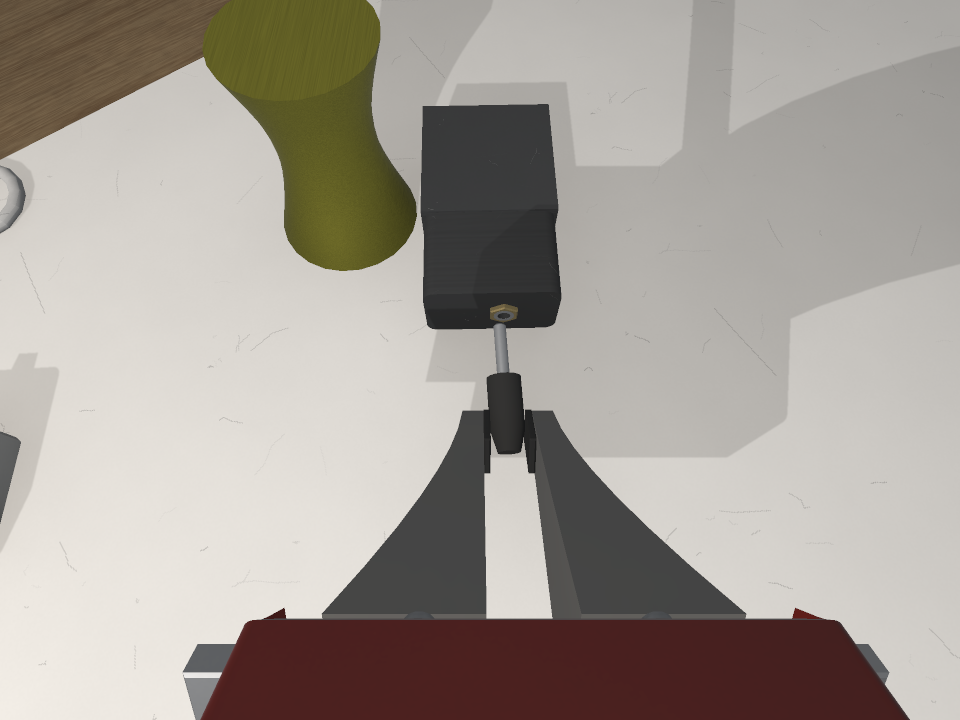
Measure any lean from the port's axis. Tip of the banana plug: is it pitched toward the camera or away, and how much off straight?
Toward, 4°
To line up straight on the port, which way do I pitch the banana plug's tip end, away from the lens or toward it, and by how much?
Away from the lens, 4°
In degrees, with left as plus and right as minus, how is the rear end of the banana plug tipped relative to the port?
-2°
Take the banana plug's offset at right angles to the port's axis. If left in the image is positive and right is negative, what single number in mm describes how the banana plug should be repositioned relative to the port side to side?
-2 mm
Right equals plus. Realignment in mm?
2 mm
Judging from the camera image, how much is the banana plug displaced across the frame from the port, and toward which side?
2 mm toward the left
